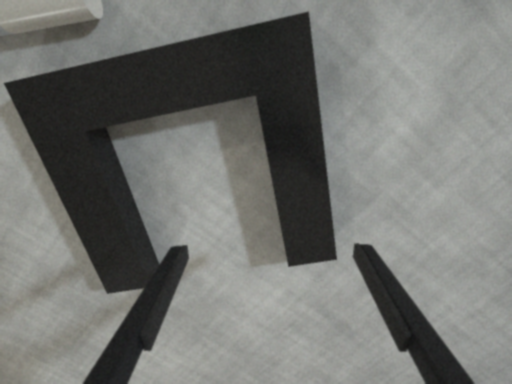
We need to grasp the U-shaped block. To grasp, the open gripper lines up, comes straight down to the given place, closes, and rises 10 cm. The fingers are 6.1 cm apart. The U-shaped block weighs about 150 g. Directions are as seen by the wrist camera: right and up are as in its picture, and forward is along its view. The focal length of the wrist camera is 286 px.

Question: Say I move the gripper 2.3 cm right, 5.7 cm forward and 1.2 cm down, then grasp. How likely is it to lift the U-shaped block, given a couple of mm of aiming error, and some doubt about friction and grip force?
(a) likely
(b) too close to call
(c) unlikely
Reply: a

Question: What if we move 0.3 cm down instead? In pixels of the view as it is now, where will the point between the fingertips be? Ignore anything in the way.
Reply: (270, 257)

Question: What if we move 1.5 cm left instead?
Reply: (228, 250)

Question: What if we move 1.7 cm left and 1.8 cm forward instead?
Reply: (229, 242)

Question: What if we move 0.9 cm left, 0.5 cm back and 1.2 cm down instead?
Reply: (246, 288)

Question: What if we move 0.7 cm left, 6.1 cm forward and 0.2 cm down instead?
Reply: (252, 231)
